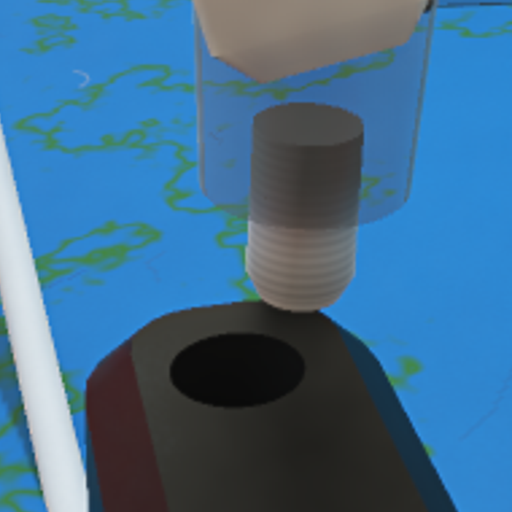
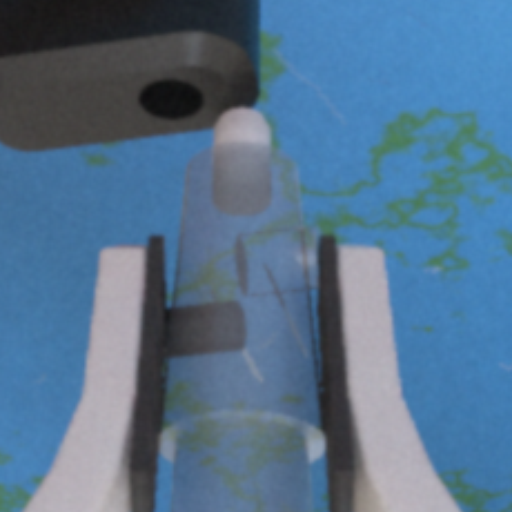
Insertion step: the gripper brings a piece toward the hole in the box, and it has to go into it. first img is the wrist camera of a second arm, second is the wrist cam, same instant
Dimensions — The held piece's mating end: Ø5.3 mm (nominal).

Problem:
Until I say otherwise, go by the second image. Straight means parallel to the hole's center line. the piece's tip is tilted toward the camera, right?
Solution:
yes

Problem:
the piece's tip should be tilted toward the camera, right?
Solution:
no

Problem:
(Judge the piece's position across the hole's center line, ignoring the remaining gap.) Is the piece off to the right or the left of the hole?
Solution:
It's off to the right.

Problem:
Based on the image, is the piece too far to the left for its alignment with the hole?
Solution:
No

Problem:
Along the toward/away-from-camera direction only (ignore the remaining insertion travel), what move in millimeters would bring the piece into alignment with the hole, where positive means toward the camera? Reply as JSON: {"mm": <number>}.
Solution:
{"mm": 3}

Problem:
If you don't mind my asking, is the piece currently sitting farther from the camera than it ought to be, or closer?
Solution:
farther

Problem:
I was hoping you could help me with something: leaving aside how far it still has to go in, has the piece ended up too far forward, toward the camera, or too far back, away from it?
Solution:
back
